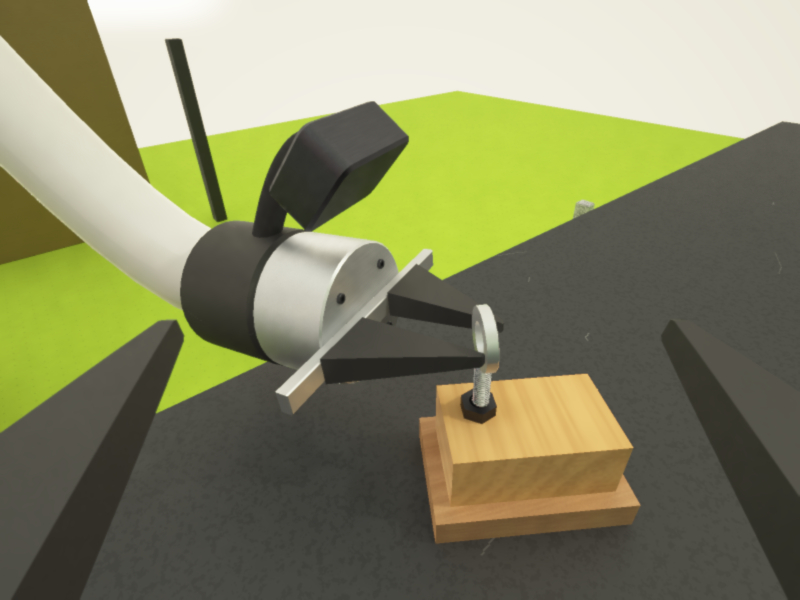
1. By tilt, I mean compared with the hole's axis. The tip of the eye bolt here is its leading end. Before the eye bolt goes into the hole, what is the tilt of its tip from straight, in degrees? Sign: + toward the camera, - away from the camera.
-5°
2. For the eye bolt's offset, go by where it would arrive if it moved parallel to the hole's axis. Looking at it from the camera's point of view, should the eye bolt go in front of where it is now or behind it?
behind
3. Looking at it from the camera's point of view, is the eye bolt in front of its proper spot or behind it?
front
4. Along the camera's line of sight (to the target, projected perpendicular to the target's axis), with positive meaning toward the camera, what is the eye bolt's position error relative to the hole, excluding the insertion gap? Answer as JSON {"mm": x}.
{"mm": 1.0}
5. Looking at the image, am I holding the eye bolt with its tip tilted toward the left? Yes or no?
No
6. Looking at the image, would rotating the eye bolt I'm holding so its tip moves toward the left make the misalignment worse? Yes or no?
No
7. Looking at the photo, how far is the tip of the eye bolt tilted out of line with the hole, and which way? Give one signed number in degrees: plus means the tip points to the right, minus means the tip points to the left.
2°
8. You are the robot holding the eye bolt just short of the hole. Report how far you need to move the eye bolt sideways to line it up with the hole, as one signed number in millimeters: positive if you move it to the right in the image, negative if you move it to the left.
-1.0 mm
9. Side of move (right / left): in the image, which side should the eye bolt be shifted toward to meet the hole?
Left
